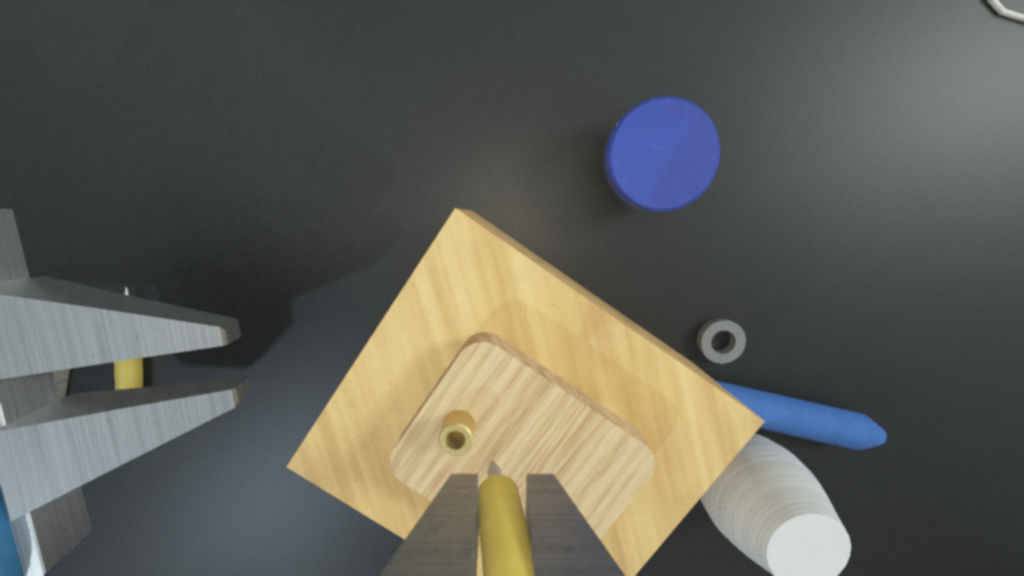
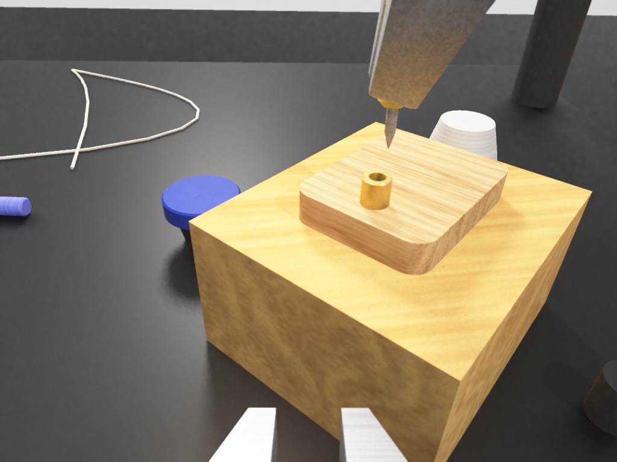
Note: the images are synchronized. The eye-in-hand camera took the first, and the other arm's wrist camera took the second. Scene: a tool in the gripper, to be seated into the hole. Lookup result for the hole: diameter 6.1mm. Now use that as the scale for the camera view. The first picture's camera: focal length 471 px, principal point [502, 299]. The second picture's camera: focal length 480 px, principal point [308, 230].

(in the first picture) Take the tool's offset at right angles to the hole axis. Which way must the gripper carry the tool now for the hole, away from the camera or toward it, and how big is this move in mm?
Toward the camera, 1.6 mm.
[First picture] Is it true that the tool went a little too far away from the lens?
Yes
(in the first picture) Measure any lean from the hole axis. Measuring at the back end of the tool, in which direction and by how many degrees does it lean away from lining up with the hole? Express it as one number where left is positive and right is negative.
-6.6°
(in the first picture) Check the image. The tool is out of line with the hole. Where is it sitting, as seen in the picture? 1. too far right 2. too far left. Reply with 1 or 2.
1
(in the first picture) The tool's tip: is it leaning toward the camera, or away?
away
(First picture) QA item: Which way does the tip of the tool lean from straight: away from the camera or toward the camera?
The tip leans 1.6° away from the camera.
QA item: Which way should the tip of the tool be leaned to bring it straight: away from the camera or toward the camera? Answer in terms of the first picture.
The tip should be leaned 1.6° toward the camera.
